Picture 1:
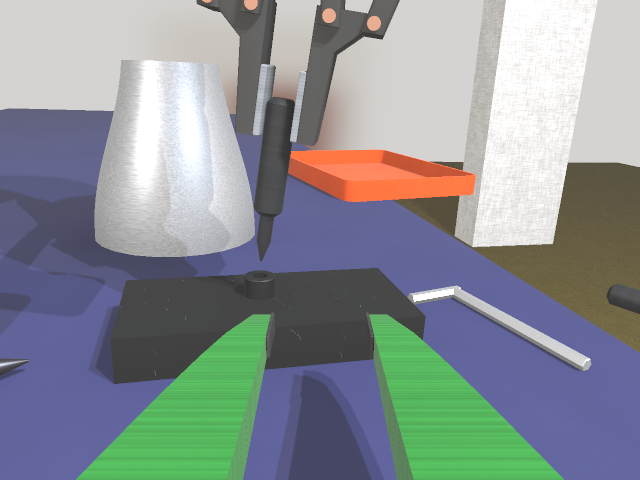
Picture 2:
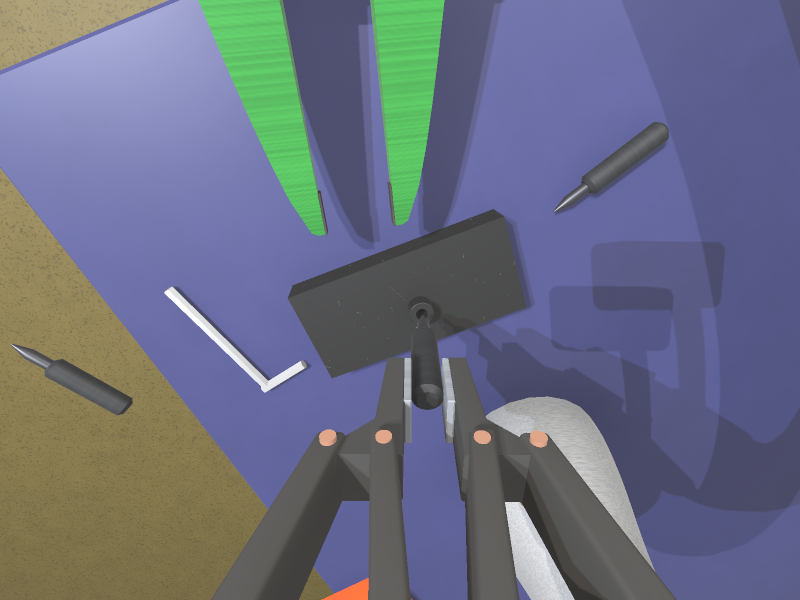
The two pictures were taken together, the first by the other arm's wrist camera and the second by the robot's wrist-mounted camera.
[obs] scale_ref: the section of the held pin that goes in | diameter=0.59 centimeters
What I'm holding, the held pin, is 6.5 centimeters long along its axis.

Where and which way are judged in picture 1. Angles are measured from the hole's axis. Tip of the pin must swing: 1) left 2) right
2
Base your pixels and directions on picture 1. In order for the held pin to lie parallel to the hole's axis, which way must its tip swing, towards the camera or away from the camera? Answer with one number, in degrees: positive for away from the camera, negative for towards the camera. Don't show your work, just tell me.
-1.8
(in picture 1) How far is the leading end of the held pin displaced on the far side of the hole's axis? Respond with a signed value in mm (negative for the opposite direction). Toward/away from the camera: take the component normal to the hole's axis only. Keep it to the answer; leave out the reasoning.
-3.0
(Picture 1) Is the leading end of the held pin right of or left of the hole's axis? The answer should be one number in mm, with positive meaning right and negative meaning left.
+0.3
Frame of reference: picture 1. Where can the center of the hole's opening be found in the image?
(259, 275)
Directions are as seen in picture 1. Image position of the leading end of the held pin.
(260, 260)
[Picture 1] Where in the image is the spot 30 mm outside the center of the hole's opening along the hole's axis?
(260, 205)
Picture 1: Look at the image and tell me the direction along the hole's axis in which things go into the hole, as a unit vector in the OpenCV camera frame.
[-0.04, 0.95, 0.30]
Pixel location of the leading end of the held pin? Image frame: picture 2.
(422, 316)
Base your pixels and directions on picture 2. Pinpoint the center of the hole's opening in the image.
(422, 314)
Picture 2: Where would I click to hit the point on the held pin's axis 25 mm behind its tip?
(424, 341)
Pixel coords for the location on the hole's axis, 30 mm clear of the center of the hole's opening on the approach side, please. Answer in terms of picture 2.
(431, 344)
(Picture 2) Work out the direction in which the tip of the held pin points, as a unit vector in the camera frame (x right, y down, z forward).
[0.01, -0.42, 0.91]
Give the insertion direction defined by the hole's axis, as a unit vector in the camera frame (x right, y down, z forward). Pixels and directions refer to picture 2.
[-0.11, -0.42, 0.90]
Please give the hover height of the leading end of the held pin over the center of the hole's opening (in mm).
7.5
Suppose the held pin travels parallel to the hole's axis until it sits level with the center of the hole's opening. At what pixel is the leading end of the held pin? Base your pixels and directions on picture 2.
(420, 309)
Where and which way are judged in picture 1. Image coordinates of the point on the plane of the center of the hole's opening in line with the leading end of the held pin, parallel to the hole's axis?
(260, 278)
